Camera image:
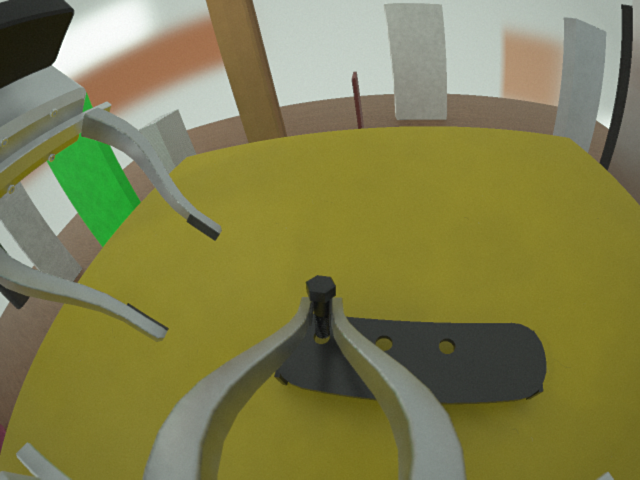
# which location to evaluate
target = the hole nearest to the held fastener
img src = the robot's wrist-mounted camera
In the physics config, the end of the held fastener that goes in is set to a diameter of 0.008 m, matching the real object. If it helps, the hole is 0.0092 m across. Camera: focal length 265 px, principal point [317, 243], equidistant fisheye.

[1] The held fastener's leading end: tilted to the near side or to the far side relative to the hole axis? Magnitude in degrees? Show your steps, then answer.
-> Leading end at [322, 333]
30 mm back along its center line: [320, 289]
If it were straight, that would be at [311, 303]
The difference has a component of 11.5 px to the far side
At about 1.76 px/mm, that's 11.5 / 1.76 = 6.5 mm
Its top leans asin(6.5 / 30) = 13° that way, so its leading end points to the near side
Final answer: 13° to the near side
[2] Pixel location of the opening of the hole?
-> [321, 336]
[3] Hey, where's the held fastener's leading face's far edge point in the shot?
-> [320, 328]
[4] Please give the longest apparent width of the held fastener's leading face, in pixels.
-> 14
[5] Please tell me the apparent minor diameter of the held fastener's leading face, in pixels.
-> 10
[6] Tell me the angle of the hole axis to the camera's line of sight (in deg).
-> 28
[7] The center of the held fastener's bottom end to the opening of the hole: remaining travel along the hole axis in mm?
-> 3.9 mm
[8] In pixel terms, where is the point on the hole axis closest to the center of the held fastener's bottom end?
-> [320, 333]
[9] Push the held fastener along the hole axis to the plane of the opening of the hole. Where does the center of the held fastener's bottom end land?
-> [324, 336]
